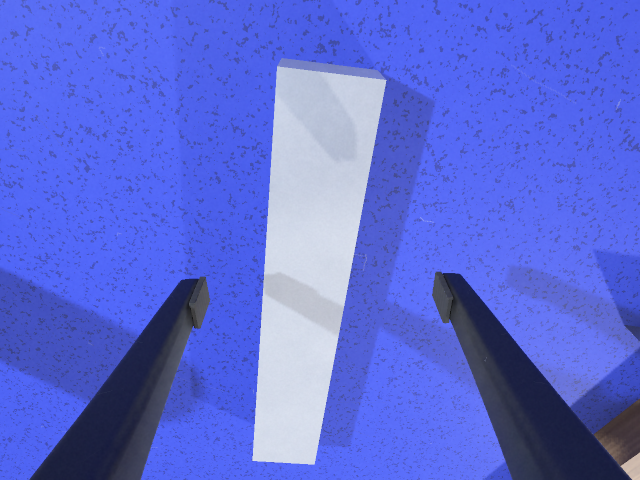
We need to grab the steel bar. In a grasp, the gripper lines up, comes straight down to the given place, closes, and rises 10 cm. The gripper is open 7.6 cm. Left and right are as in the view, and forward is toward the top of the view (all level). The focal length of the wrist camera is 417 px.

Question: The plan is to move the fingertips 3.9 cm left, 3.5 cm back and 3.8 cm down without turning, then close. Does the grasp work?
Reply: No.

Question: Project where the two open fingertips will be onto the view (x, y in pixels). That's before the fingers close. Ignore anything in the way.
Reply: (151, 300) and (317, 296)
